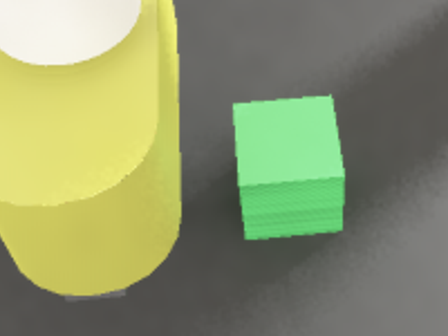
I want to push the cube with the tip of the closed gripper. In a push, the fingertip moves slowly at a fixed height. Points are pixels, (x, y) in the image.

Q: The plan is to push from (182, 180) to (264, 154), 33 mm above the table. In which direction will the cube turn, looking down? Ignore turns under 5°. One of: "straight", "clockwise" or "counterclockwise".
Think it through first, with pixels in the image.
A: In the image, it goes mostly right.
The center of mass is at (288, 168). Projected to the push's height, it's at (287, 147).
The push's line passes through the center of mass.
Pushing right, through the center of mass, slides it with almost no turn.
Answer: straight
